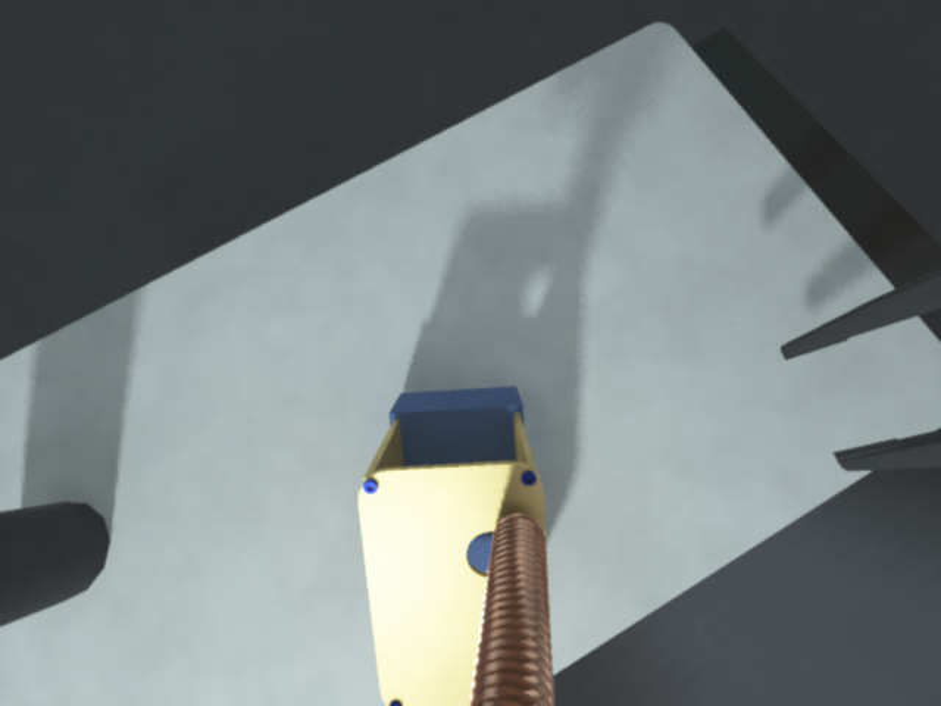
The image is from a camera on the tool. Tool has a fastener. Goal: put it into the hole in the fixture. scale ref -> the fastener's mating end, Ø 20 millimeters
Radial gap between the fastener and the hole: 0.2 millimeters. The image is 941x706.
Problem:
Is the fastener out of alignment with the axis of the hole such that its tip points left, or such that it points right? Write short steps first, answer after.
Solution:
Tip at (519, 535)
50 mm back along its center line: (514, 650)
If it were straight, that would be at (538, 650)
The difference has a component of 24.5 px left
At about 3.78 px/mm, that's 24.5 / 3.78 = 6.5 mm
Its rear end leans asin(6.5 / 50) = 7° that way, so its tip points right
Answer: Right
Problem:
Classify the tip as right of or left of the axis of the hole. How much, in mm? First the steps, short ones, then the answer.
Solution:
Tip at (519, 535), hole at (491, 554)
Gap along the axis ≈ 2.9 mm
Pushed straight in, it lands at (518, 531)
Its miss has a component of 29.4 px right
Scale that way ≈ 2.6 px/mm
Offset = 29.4 / 2.6 = 11.3 mm
Answer: 11.3 mm right
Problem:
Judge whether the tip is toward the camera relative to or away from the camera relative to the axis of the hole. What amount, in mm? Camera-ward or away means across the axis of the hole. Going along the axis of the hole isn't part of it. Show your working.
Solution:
Tip at (519, 535), hole at (491, 554)
Gap along the axis ≈ 2.9 mm
Pushed straight in, it lands at (518, 531)
Its miss has a component of 21.2 px toward the camera
Scale that way ≈ 2.36 px/mm
Offset = 21.2 / 2.36 = 9.0 mm
Answer: 9.0 mm toward
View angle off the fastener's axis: 34 deg
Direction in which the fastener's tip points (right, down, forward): [0.14, -0.18, 0.97]
